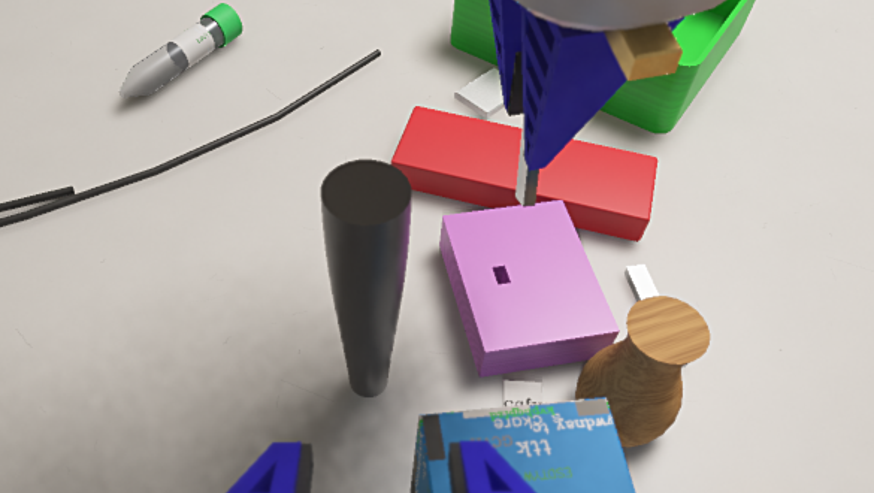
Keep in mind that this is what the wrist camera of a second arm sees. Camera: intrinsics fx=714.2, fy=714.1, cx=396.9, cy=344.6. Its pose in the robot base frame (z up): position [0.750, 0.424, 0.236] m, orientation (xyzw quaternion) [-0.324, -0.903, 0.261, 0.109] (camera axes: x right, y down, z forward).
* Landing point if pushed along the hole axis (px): (505, 280)

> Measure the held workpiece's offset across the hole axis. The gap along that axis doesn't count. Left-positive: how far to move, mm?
2.0 mm

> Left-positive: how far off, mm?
-2.0 mm
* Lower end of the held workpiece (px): (525, 202)
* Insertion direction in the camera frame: [-0.03, 0.54, 0.84]

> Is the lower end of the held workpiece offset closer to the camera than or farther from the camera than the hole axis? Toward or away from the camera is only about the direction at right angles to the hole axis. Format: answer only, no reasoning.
Closer

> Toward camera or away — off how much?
2.1 mm toward the camera.

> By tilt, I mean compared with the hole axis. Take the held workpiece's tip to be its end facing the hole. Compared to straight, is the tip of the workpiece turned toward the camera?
Yes

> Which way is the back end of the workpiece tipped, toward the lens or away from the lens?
Away from the lens
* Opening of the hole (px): (501, 275)

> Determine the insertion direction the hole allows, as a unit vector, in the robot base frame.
[0.00, 0.00, -1.00]

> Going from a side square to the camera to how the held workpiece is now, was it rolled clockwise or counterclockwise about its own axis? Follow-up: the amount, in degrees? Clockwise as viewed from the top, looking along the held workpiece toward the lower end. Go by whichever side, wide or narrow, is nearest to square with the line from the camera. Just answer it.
22.2° counterclockwise

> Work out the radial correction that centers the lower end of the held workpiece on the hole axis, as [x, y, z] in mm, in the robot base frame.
[-0.6, -2.9, 0.0]
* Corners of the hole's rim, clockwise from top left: (491, 267), (504, 265), (511, 282), (497, 284)
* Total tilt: 17.5°
